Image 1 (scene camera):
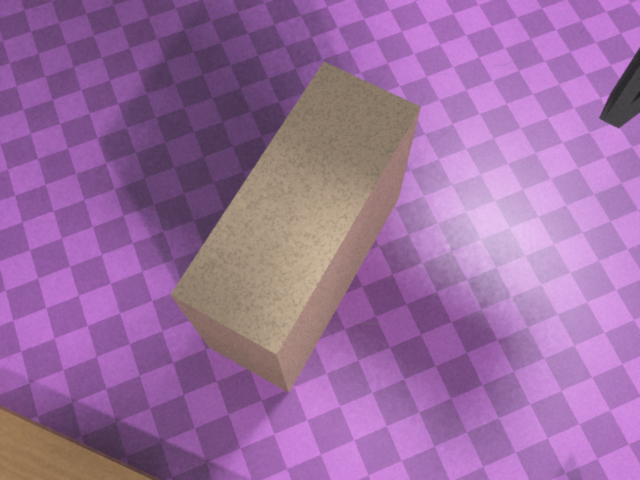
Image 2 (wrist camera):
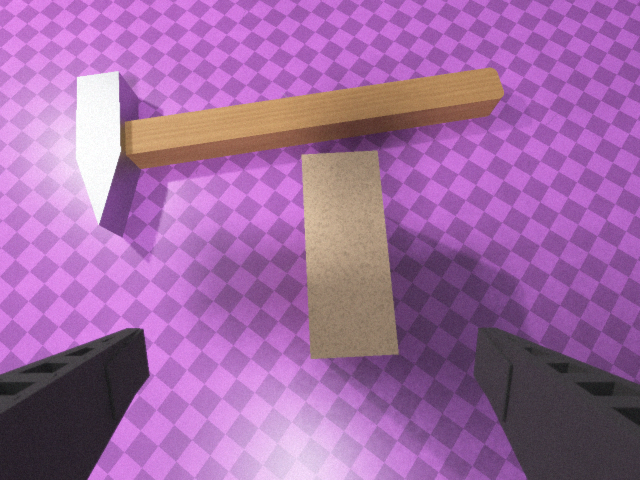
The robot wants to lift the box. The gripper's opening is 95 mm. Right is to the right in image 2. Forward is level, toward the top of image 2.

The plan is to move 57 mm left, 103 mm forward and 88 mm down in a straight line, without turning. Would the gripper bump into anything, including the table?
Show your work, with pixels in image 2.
Path of the gripper's tip: [310, 352] to [220, 167]
Height above the table: 114 mm to 26 mm
After 67 mm, a finger hits the box at [374, 252].
Answer: Yes
